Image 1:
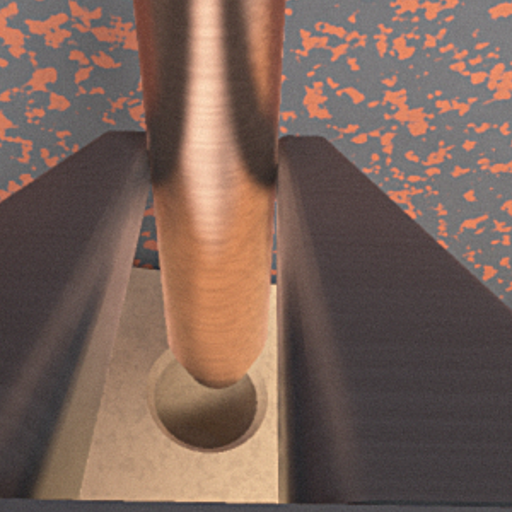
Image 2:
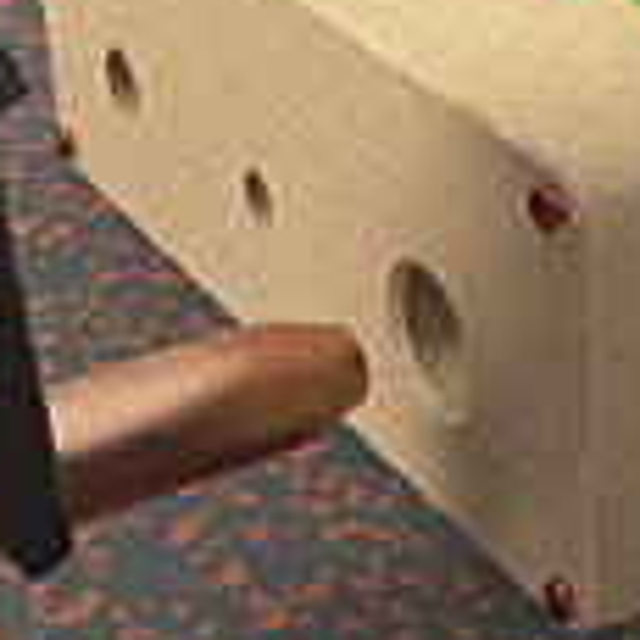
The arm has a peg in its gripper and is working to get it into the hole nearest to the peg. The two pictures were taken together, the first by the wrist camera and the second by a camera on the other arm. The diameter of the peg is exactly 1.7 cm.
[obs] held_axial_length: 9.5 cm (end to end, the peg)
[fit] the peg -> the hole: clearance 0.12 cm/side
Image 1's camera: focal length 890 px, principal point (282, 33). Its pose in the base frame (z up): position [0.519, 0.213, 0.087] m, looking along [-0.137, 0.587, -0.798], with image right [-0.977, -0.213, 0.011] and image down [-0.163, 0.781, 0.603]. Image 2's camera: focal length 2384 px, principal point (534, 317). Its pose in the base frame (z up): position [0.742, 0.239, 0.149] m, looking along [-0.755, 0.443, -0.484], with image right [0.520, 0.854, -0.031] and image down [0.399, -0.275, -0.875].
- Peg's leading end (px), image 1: (218, 357)
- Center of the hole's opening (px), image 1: (207, 392)
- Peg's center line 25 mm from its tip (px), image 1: (216, 281)
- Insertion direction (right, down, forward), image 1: [-0.21, 0.78, 0.59]
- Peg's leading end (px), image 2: (342, 365)
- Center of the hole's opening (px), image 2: (427, 342)
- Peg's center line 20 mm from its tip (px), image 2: (213, 406)
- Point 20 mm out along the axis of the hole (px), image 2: (290, 386)
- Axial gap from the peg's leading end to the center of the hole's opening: 12.6 mm
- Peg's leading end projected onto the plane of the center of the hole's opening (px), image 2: (428, 338)
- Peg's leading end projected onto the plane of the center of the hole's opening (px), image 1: (206, 396)

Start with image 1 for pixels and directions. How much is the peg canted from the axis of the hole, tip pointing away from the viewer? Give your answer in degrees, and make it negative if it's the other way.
8

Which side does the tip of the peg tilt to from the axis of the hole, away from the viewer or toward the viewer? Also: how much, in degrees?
8° away

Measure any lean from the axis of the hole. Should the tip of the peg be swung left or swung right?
It should be swung left.

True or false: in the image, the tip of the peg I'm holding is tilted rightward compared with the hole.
True

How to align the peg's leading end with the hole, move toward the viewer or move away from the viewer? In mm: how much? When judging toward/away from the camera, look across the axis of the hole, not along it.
0.7 mm away

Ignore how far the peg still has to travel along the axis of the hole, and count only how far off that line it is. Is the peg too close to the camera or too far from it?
Too close

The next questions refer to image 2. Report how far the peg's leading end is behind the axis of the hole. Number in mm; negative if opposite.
-0.5
